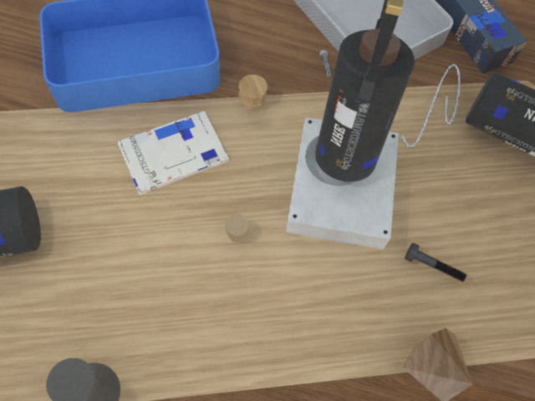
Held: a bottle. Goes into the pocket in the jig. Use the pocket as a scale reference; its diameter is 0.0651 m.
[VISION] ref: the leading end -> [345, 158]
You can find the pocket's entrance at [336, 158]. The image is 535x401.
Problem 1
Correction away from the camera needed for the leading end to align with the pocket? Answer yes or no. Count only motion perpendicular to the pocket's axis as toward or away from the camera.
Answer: yes
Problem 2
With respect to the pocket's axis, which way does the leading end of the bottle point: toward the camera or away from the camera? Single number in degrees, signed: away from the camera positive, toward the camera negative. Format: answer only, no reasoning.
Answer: -9.3
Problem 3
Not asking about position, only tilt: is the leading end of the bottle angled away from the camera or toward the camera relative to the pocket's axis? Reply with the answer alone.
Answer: toward
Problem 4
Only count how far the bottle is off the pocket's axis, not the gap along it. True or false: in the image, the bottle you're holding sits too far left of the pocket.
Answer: False
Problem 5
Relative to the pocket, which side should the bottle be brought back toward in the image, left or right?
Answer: Left
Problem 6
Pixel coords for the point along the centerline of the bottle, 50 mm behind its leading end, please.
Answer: [355, 124]
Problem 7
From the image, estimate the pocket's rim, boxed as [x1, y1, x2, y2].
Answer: [305, 131, 367, 185]
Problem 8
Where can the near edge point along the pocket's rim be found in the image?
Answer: [327, 184]
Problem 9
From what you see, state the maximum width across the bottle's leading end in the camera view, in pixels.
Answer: 58 px
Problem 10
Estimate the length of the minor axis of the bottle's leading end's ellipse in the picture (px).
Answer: 44 px
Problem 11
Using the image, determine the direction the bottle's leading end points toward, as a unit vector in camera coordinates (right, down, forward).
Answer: [-0.08, 0.57, 0.82]
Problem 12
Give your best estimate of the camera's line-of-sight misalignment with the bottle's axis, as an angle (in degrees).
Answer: 41.3°
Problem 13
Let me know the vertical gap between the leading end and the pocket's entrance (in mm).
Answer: 10.3 mm
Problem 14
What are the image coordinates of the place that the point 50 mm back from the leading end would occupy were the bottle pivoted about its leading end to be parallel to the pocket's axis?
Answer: [354, 131]
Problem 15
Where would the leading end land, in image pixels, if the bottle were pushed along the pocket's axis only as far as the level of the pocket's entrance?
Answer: [343, 163]
